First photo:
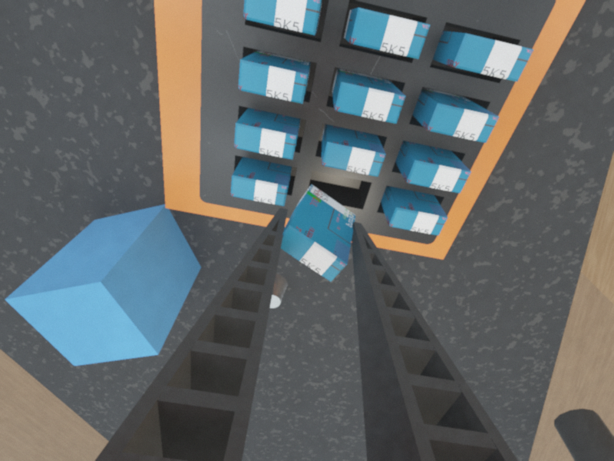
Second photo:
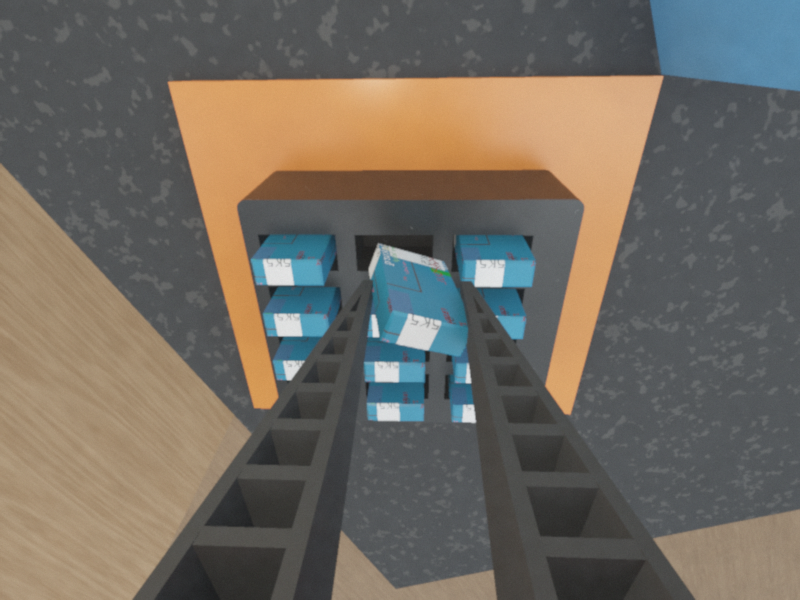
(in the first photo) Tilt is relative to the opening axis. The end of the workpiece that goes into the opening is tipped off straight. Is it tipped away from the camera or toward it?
away
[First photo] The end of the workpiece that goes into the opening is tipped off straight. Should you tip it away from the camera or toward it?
toward
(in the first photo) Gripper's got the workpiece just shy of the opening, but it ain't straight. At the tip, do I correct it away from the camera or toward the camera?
Toward
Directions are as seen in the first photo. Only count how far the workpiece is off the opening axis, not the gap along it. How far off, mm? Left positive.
5.4 mm
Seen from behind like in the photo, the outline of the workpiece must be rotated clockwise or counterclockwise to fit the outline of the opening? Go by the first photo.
counterclockwise
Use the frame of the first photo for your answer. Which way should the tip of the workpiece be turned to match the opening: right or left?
Left
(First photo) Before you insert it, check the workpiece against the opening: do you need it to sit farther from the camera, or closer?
Closer
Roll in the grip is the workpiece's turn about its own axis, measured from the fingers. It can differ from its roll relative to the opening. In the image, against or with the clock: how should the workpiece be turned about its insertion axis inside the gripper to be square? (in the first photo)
against the clock
